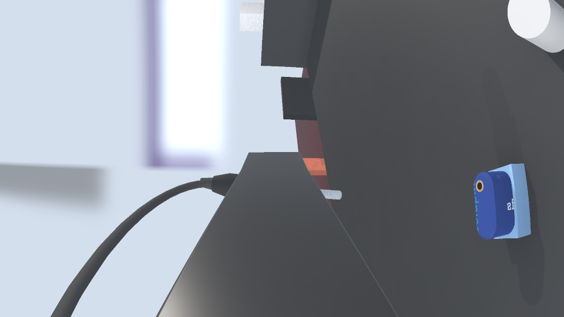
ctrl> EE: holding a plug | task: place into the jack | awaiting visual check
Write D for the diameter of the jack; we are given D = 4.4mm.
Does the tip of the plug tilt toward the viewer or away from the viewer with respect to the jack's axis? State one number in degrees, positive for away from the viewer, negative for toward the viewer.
-1

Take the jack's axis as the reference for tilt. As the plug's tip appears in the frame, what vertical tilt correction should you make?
Tip tilted up

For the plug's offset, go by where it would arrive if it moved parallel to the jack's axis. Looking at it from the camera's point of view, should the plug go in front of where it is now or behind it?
behind

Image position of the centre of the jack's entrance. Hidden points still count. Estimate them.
(479, 186)

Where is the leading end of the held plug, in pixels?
(341, 195)

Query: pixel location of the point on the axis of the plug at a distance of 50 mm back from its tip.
(229, 185)

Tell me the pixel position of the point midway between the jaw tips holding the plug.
(274, 185)

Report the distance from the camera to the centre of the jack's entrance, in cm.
16.4 cm

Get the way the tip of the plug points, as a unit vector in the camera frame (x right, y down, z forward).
[1.00, 0.09, 0.01]

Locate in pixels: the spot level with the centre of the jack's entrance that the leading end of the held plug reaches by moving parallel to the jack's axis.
(481, 187)
